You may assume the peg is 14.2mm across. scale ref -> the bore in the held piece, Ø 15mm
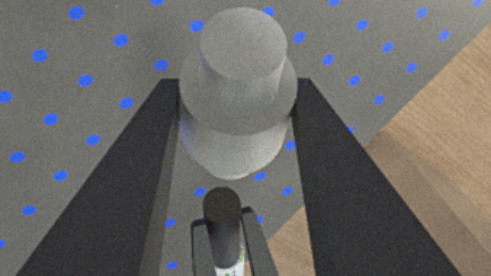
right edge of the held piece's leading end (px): [260, 149]
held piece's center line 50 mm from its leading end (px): [240, 64]
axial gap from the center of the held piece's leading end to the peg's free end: 55.9 mm
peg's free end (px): [221, 204]
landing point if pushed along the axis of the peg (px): [230, 218]
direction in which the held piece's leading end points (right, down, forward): [-0.04, 0.54, 0.84]
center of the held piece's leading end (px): [229, 150]

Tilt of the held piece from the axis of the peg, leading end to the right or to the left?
left

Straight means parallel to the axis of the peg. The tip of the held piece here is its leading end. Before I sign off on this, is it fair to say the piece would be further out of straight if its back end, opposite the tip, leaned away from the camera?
No

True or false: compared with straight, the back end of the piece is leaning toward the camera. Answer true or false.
true

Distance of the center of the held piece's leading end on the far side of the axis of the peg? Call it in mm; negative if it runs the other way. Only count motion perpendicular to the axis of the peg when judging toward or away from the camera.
-5.6

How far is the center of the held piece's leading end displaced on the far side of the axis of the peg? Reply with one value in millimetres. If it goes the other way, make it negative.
-5.6
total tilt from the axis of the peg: 4.5°
